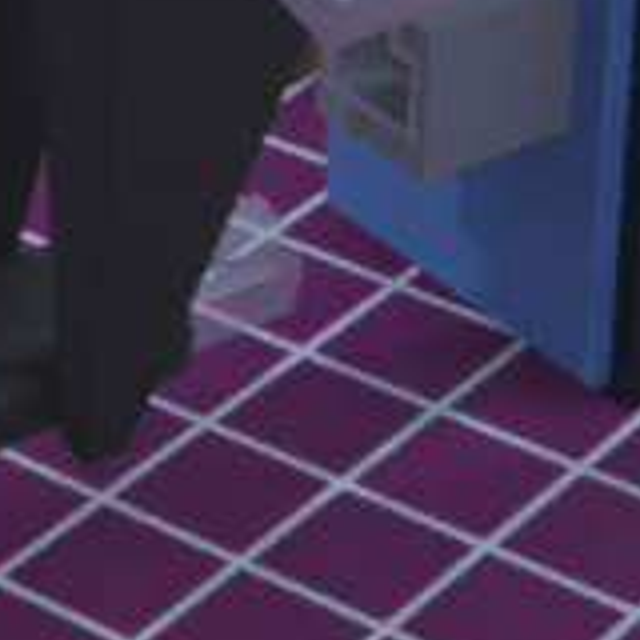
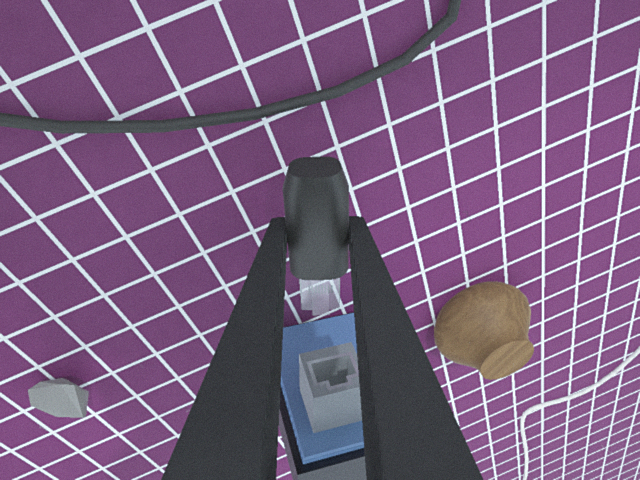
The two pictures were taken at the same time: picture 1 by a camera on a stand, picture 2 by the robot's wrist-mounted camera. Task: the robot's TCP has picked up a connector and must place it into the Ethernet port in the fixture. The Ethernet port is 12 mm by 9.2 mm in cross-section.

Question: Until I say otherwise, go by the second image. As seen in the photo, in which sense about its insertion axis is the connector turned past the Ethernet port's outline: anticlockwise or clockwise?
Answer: clockwise

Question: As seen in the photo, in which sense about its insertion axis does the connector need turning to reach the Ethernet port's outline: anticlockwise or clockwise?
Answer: anticlockwise

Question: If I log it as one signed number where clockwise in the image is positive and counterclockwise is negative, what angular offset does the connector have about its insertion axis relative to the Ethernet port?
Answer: 16°

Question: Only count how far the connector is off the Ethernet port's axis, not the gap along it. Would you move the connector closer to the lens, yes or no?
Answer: Yes

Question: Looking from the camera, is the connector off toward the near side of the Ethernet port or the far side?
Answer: Far side

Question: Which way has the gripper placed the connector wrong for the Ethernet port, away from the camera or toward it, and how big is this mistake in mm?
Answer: Away from the camera, 16 mm.

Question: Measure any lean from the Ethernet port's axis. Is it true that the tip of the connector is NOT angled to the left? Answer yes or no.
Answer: yes

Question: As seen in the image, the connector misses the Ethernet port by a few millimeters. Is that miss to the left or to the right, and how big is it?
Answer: To the left, 4 mm

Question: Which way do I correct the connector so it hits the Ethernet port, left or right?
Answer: right
